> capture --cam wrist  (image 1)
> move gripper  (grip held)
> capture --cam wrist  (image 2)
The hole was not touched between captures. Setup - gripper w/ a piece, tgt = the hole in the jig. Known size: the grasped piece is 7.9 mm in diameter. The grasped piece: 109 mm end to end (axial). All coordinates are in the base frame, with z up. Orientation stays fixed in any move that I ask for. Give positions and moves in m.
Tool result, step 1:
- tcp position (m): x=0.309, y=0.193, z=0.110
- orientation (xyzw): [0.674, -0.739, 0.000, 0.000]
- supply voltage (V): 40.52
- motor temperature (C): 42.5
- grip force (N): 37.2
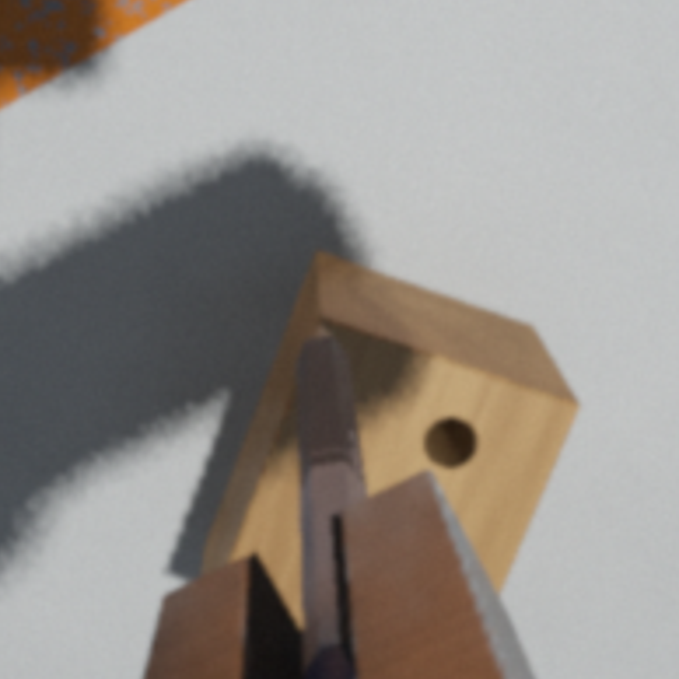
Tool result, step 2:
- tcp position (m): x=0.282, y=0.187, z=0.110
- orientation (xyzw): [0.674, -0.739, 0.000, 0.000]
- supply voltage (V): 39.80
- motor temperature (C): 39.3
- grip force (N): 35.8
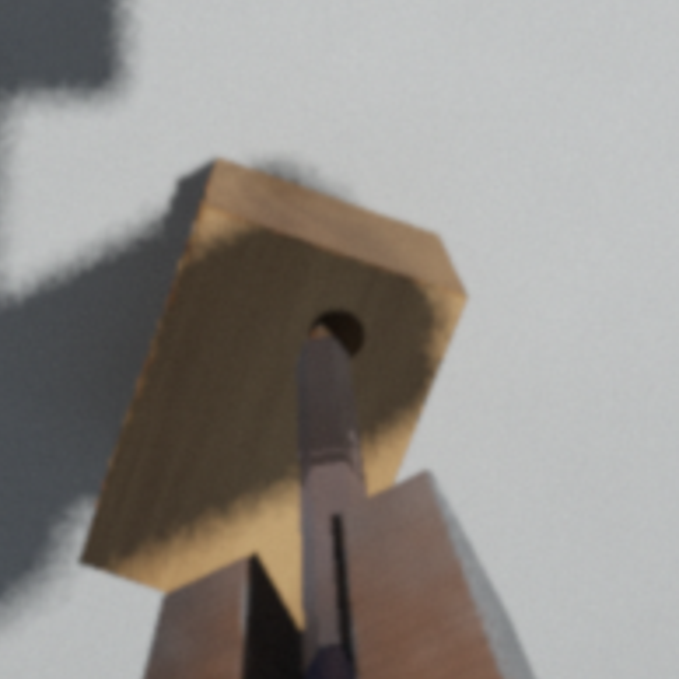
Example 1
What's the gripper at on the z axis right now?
0.110
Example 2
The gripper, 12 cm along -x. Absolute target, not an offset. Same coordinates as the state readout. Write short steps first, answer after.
Now at x=0.282, y=0.187, z=0.110
Move by x=-0.120, y=0.000, z=0.000
x: 0.282 - 0.120 = 0.162
y: 0.187 + 0.000 = 0.187
z: 0.110 + 0.000 = 0.110
So: x=0.162, y=0.187, z=0.110
